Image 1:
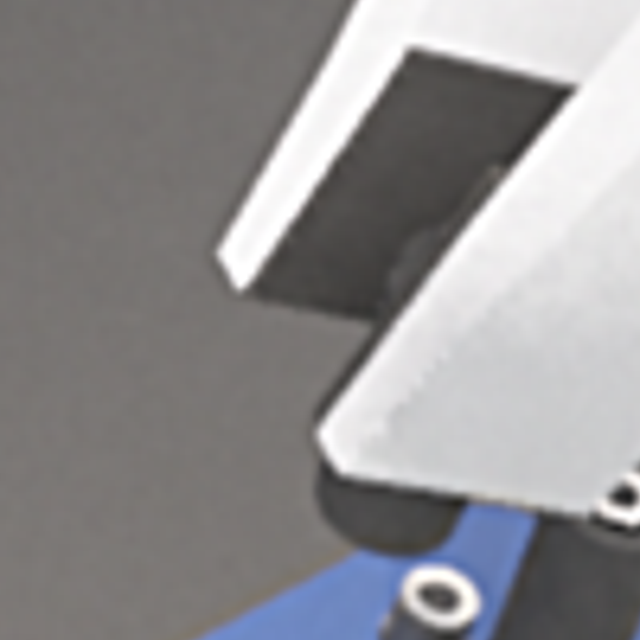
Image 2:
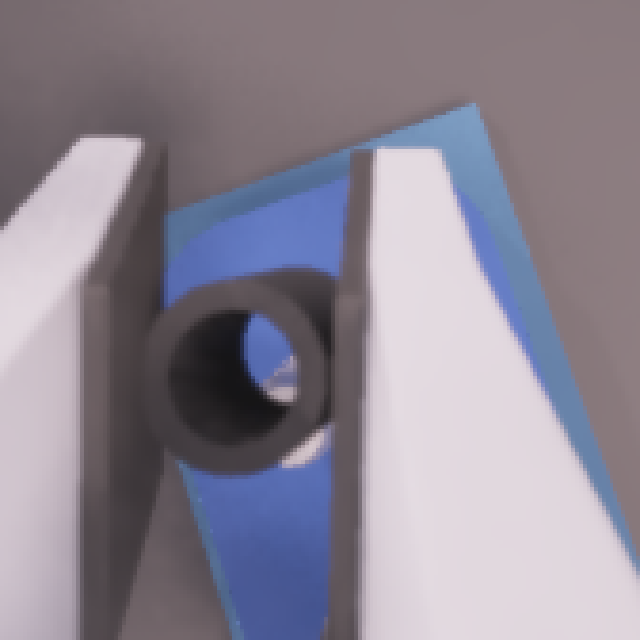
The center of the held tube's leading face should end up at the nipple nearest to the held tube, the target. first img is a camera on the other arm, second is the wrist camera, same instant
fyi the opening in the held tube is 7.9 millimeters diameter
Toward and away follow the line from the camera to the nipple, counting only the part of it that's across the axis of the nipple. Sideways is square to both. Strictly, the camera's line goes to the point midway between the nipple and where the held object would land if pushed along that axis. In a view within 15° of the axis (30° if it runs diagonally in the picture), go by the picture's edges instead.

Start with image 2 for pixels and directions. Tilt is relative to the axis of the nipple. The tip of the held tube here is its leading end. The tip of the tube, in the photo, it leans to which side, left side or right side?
right
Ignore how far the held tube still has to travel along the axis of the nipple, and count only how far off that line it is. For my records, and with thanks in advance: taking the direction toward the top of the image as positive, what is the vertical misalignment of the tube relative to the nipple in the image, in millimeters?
+6.8 mm
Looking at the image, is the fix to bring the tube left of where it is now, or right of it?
The fix is to bring it left.
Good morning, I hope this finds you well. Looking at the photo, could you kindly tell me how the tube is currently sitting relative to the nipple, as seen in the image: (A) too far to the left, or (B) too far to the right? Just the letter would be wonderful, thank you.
B
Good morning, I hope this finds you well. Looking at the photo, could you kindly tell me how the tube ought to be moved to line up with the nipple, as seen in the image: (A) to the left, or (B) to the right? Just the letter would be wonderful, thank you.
A
